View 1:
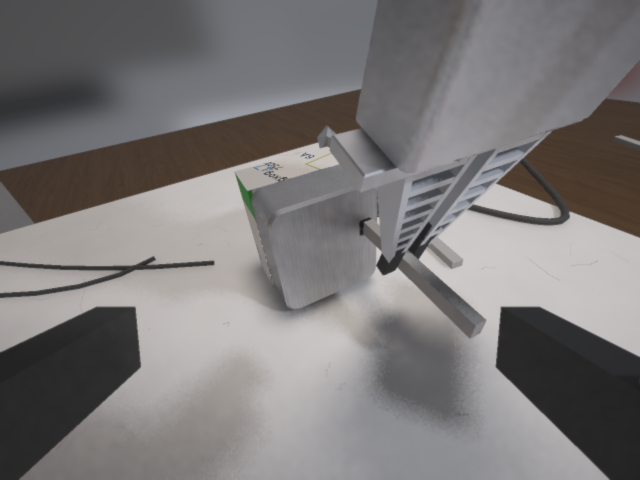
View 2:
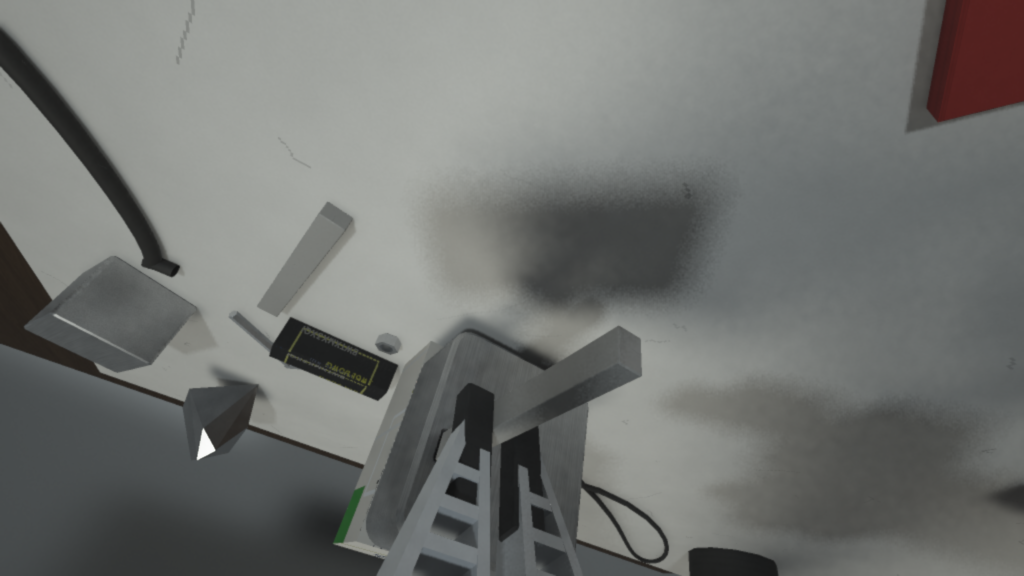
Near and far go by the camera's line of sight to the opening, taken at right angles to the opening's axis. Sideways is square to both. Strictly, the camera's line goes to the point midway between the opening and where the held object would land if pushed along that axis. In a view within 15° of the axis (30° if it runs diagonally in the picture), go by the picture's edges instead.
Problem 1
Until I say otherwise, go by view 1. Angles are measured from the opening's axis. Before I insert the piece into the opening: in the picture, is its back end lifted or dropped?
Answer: Dropped

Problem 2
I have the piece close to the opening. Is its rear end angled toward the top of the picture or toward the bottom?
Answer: Bottom

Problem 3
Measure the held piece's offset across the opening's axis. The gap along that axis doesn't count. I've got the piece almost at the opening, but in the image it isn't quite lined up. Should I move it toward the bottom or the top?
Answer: bottom

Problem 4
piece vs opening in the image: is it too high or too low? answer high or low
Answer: high

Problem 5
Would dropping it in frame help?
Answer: Yes

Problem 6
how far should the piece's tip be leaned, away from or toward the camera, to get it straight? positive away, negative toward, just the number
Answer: +3°

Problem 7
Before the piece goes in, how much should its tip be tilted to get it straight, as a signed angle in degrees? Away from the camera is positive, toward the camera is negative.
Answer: +3°
